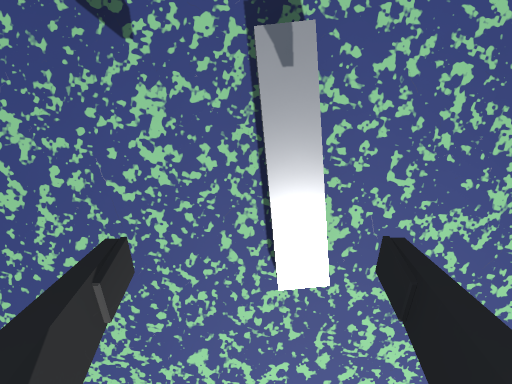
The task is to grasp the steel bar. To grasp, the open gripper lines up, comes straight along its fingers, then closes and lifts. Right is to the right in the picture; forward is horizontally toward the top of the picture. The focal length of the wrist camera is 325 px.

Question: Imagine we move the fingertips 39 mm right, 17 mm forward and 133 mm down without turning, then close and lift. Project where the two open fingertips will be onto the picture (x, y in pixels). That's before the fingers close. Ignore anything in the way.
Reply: (250, 157) and (365, 157)

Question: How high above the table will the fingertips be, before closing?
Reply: 7 mm

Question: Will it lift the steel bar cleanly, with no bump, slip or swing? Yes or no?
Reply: Yes

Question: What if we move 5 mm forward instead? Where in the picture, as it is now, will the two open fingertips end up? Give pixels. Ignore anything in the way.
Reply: (130, 240) and (379, 239)

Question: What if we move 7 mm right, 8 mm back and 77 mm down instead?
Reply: (194, 213) and (340, 212)

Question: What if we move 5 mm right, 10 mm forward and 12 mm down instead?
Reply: (154, 214) and (381, 214)
